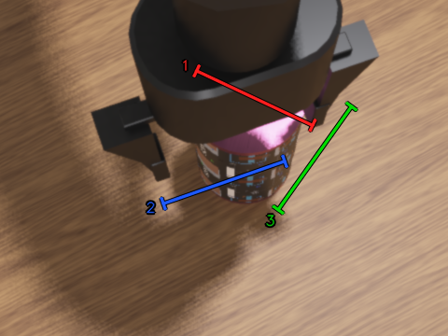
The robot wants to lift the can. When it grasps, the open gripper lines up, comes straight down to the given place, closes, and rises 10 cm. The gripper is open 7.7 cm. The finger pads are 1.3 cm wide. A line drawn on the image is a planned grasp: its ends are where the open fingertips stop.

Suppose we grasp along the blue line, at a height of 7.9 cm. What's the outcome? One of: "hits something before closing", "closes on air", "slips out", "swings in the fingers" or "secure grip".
hits something before closing
